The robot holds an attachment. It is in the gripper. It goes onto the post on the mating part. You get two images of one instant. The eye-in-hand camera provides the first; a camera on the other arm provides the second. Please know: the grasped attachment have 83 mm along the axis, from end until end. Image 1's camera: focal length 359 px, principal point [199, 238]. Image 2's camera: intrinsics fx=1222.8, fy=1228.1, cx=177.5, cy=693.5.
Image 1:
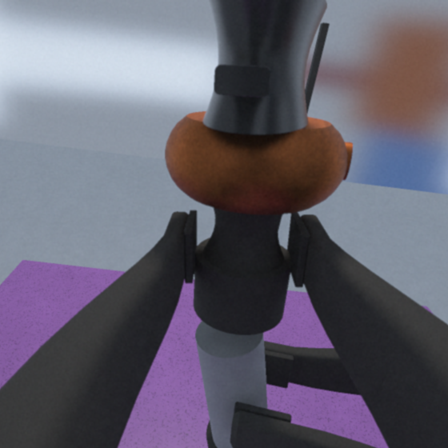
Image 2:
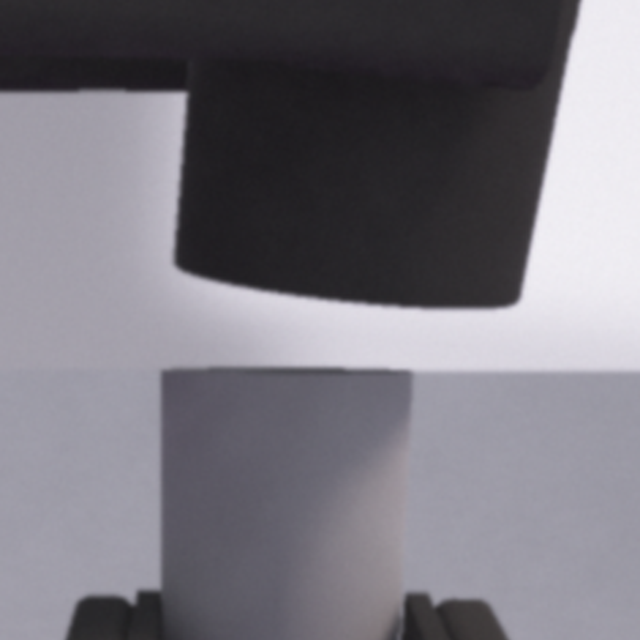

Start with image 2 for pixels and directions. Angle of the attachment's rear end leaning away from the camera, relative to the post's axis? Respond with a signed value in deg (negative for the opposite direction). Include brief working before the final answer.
If it were straight, the attachment would be seen about 92° from end-on
It's seen about 84° from end-on
Its rear end leans 92 - 84 = 8° closer to the camera, so its leading end points farther from the camera
Answer: -8
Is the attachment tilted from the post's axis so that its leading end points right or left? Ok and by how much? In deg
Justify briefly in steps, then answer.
Leading end at [344, 282]
10 mm back along its center line: [362, 152]
If it were straight, that would be at [349, 153]
The difference has a component of 12.8 px right
At about 12.38 px/mm, that's 12.8 / 12.38 = 1.0 mm
Its rear end leans asin(1.0 / 10) = 6° that way, so its leading end points left
Answer: 6 degrees left
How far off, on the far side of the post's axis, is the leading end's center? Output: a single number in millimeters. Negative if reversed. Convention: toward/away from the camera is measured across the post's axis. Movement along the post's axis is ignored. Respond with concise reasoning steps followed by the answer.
Image 2: leading end at [344, 282], post at [285, 370]
Image 1: leading end at [237, 305], post at [228, 331]
Let g be the gap along the axis, d the offset away from image 2's camera, and s the offset to the right in image 2
s ≈ 4.8 mm
In image 2 it looks 7.2 mm out along the axis: 1.0 g + 0.03 d = 7.2
In image 1 it looks 3.9 mm across the axis (right is positive): -0.94 d + 0.33 s = 3.9
Solving: g = 7.3 mm, d = -2.5 mm
Answer: -2.5
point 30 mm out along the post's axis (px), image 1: [219, 253]
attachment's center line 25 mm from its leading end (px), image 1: [245, 236]
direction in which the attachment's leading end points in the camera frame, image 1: [-0.04, 0.91, 0.42]
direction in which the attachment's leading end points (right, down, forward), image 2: [-0.09, 0.90, 0.42]
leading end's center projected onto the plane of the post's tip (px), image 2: [341, 371]
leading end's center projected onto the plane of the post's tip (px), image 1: [239, 322]
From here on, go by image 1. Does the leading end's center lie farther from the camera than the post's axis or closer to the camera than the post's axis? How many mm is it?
3.8 mm farther
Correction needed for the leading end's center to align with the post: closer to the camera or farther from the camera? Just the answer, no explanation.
closer
